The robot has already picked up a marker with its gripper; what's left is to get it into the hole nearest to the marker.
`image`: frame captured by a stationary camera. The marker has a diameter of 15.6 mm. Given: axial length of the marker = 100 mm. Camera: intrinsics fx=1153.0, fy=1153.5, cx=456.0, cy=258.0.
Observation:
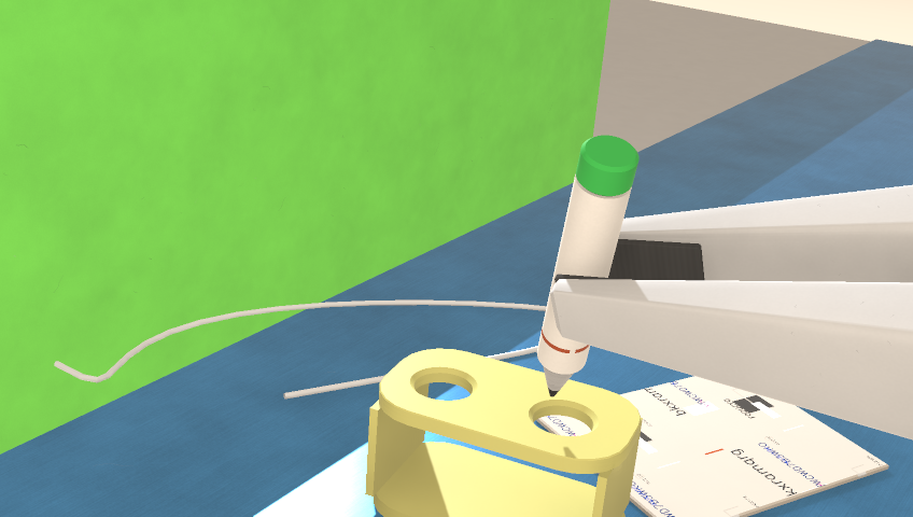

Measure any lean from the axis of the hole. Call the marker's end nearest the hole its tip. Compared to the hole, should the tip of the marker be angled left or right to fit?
Right.
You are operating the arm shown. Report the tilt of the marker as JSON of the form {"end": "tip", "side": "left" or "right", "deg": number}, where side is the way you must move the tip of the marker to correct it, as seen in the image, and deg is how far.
{"end": "tip", "side": "right", "deg": 4}
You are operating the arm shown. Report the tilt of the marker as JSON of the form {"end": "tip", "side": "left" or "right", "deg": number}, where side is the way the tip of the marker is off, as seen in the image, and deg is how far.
{"end": "tip", "side": "left", "deg": 4}
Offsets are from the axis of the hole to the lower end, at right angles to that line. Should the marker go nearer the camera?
No
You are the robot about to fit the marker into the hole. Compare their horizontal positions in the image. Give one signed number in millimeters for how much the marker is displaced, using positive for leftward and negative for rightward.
+4.6 mm
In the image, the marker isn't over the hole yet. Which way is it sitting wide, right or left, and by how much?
Left, 4.6 mm
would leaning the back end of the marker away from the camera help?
yes
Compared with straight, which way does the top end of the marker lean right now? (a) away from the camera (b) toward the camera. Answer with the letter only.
b
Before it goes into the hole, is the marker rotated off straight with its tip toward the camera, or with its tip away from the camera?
It's rotated with its tip away from the camera.
